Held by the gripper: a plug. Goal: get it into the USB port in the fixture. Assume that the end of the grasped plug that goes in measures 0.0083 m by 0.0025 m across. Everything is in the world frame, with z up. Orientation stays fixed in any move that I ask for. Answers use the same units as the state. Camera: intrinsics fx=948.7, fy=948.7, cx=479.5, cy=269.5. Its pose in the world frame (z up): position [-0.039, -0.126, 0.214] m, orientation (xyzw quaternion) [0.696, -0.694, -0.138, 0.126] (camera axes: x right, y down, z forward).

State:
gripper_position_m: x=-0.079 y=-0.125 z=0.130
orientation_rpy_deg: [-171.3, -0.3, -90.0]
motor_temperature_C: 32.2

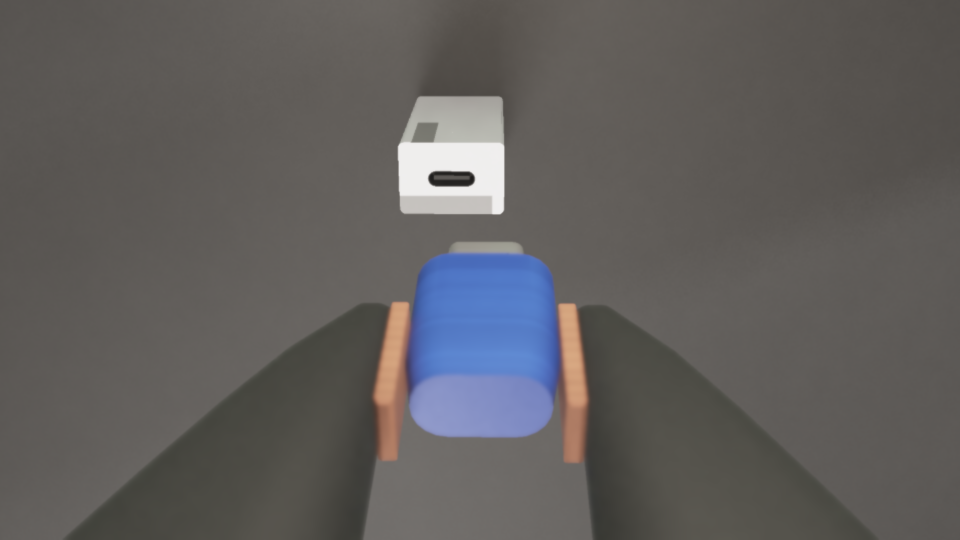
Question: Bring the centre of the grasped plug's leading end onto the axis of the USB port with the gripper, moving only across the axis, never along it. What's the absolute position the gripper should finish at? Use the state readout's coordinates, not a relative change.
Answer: x=-0.091 y=-0.118 z=0.130
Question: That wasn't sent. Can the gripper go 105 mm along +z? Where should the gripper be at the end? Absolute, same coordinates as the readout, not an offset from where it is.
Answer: x=-0.079 y=-0.125 z=0.235
